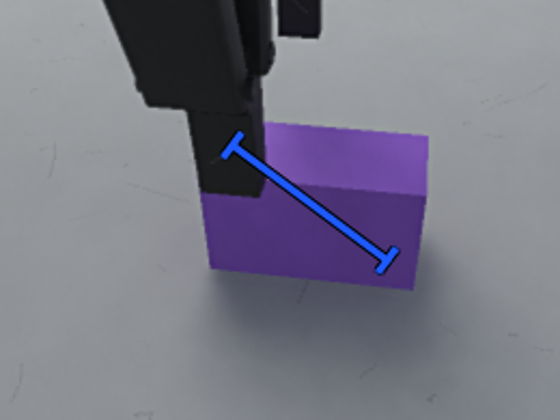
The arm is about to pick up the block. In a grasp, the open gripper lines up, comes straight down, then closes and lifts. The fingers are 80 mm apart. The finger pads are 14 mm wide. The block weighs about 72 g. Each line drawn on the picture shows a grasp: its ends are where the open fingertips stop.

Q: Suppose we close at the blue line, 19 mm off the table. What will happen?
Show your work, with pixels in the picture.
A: Open fingertips: (232, 145) and (387, 260)
Way in: clear.
The fingers overlap it by 18 mm from their tips.
Width at the pads: 54 mm
Once gripped, the pads press on it about 10° from head-on.
Weight: about 72 g
Center of mass: (318, 202), 3 mm horizontally from the middle of where it's gripped
The pads can hold that.
Answer: It's held firmly, and lifts cleanly.
